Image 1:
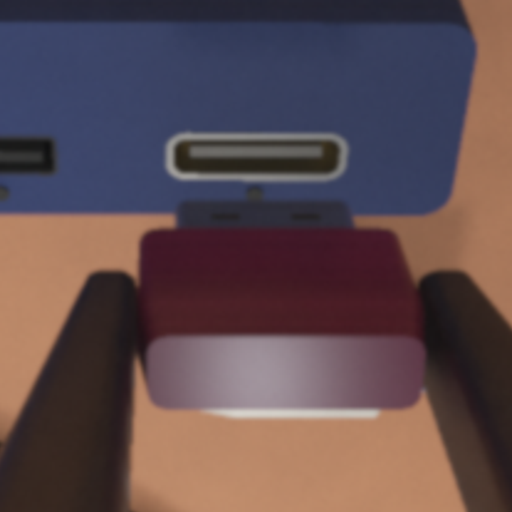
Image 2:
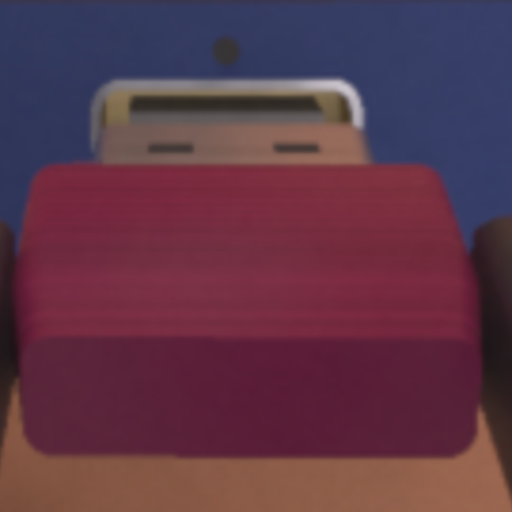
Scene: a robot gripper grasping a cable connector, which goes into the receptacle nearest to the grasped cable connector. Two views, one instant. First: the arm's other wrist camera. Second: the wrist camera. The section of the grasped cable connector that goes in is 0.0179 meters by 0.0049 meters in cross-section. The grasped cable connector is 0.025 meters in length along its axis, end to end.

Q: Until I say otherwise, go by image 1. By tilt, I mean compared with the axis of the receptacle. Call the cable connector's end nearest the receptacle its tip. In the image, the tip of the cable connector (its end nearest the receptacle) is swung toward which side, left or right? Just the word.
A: left
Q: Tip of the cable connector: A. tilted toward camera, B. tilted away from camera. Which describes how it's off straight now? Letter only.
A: B
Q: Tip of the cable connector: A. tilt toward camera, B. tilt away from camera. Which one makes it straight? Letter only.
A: A
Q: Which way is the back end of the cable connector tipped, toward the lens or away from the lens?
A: Toward the lens
